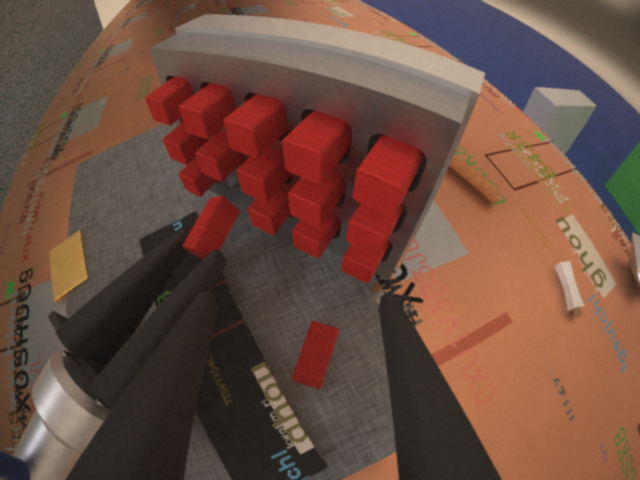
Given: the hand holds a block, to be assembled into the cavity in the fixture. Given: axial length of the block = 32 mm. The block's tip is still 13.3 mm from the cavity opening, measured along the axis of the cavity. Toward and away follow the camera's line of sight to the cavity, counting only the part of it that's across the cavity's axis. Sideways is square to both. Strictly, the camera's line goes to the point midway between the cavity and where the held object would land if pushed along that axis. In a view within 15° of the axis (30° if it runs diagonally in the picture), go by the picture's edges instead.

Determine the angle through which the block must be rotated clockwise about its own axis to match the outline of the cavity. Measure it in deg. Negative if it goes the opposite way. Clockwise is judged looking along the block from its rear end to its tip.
33
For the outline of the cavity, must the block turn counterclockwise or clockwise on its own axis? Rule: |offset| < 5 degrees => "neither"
clockwise
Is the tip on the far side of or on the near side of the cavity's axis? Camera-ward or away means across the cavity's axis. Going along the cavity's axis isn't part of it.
far side
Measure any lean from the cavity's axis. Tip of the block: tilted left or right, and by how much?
Left by 11°
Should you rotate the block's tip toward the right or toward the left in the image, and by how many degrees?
Toward the right, 11°
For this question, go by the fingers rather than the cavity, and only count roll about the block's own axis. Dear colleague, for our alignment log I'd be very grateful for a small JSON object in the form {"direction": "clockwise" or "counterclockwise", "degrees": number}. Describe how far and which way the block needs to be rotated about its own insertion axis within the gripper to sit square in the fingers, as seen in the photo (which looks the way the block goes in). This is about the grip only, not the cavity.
{"direction": "clockwise", "degrees": 31}
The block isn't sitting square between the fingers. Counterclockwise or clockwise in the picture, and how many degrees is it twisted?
Counterclockwise, 31°
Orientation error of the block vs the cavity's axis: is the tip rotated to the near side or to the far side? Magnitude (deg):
near side, 2 degrees
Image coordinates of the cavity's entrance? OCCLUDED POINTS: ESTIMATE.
(239, 183)
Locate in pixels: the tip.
(225, 204)
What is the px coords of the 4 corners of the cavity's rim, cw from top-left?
(222, 164), (250, 176), (256, 201), (230, 188)
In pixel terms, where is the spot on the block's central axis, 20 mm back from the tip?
(208, 234)
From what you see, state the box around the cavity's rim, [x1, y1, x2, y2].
[222, 164, 256, 201]
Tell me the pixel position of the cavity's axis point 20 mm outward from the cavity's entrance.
(216, 207)
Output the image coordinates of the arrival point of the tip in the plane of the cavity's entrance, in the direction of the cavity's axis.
(239, 188)
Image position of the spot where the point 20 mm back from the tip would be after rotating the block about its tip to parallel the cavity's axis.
(202, 229)
